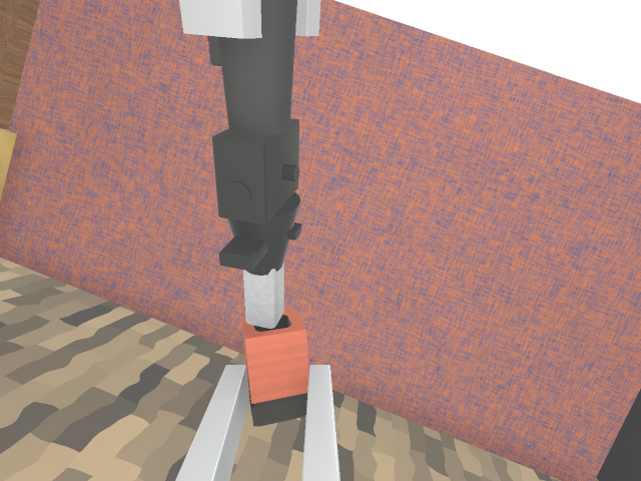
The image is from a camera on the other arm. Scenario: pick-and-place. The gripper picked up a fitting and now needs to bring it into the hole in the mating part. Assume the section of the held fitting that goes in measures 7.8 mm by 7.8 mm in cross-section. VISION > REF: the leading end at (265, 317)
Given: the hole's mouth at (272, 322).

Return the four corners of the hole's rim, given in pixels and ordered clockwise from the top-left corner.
(252, 319), (286, 313), (293, 326), (255, 332)
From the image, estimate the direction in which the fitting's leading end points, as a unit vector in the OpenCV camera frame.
[-0.05, 0.88, 0.48]
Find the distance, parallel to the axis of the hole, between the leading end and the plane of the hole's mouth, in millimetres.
1.6 mm
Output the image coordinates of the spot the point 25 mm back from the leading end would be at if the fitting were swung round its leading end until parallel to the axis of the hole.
(256, 218)
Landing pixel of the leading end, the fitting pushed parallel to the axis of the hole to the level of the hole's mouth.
(265, 322)
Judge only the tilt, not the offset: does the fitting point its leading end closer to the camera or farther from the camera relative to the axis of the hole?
farther
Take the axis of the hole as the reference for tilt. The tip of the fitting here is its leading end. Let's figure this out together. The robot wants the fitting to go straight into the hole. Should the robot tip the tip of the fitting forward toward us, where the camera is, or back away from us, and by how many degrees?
Forward toward us, 17.6 degrees.
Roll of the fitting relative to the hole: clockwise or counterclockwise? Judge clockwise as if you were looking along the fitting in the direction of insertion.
clockwise
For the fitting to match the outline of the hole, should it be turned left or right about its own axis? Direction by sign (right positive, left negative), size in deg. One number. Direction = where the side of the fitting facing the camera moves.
29.8
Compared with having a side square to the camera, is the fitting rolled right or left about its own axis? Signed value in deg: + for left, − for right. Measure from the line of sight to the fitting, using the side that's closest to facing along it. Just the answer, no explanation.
22.8
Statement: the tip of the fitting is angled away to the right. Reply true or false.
false
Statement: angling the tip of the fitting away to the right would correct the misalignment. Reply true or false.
true
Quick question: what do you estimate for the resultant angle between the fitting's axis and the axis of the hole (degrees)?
17.8
